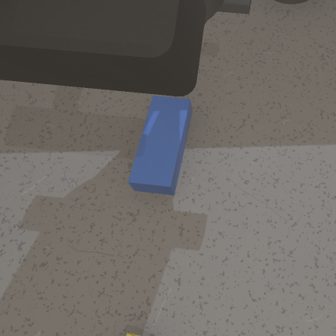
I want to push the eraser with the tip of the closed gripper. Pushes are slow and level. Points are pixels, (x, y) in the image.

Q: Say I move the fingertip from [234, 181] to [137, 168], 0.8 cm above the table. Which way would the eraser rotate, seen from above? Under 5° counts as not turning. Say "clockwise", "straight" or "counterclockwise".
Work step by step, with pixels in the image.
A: In the image, it goes mostly left.
The center of mass is at [163, 143].
The push's line passes below the center of mass.
Pushing left, below the center of mass, turns it clockwise.
Answer: clockwise
